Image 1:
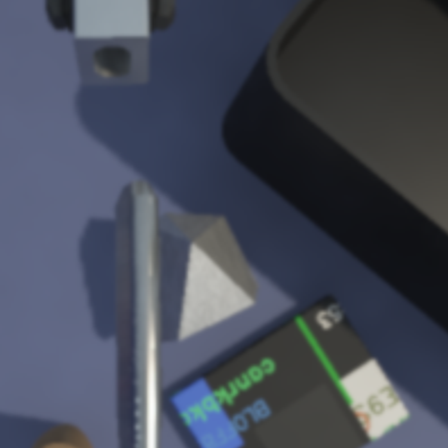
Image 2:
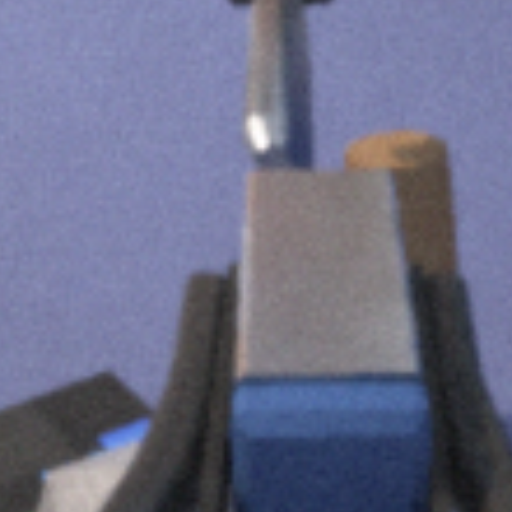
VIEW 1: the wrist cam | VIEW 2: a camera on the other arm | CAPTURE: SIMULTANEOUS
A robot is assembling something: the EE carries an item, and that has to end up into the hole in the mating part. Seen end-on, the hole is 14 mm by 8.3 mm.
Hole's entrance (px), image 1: (112, 62)
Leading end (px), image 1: (135, 185)
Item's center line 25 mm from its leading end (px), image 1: (137, 298)
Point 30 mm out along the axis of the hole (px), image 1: (113, 194)
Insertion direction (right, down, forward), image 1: [-0.01, -0.99, 0.13]
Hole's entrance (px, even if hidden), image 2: (320, 258)
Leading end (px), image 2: (278, 170)
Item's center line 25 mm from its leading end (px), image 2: (279, 90)
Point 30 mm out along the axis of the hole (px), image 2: (315, 136)
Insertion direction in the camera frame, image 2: [0.03, 0.28, -0.96]
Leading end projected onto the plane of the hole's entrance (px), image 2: (276, 286)
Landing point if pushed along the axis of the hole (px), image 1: (134, 69)
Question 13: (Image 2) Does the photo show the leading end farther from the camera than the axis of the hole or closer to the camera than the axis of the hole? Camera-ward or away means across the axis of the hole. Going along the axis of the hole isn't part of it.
Farther
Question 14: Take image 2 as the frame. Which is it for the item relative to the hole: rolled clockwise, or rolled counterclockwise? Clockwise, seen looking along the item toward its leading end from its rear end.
Clockwise
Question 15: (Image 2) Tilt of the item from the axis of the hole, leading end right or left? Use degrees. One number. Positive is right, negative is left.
0.0
